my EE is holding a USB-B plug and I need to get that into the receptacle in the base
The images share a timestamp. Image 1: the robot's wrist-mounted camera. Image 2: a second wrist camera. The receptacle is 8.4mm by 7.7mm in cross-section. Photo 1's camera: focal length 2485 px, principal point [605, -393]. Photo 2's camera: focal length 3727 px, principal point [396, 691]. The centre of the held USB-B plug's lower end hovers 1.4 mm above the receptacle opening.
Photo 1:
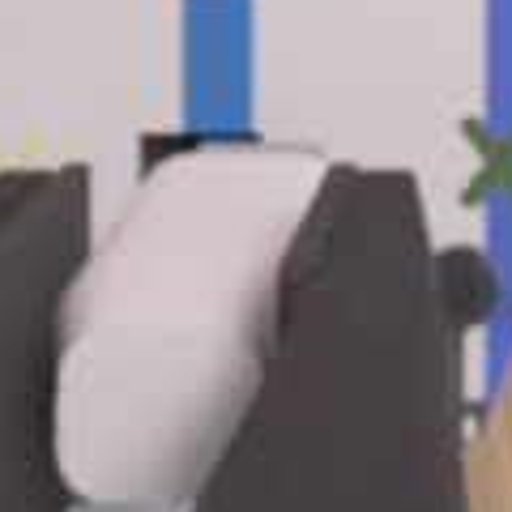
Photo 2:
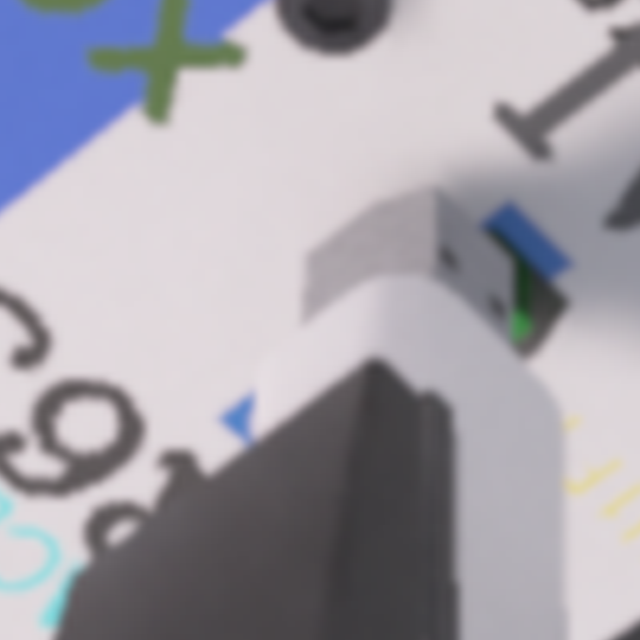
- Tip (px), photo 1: [264, 196]
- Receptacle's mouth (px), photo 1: [200, 189]
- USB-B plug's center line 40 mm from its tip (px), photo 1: [178, 376]
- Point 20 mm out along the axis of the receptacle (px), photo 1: [145, 268]
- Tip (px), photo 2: [417, 262]
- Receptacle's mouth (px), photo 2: [474, 307]
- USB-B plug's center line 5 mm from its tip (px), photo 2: [414, 318]
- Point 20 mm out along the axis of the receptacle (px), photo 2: [481, 551]
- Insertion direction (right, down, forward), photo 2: [0.00, -0.63, 0.78]
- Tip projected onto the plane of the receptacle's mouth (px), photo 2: [417, 247]
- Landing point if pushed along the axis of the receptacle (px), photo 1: [267, 191]
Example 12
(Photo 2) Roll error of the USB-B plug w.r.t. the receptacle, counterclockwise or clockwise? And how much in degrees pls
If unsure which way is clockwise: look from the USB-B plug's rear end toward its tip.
0°
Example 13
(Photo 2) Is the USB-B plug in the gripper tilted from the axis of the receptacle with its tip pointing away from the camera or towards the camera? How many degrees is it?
Away, 1°
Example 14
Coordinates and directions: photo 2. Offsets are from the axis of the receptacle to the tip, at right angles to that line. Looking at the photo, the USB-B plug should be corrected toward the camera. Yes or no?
No
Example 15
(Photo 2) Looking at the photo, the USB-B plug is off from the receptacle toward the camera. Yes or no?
Yes
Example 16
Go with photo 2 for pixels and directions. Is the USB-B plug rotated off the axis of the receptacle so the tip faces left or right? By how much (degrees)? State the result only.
Right, 1°
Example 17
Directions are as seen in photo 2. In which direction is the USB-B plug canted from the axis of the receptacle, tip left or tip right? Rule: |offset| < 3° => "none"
none
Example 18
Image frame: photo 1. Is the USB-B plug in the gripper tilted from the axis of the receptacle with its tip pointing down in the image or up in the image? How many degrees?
Down, 1°
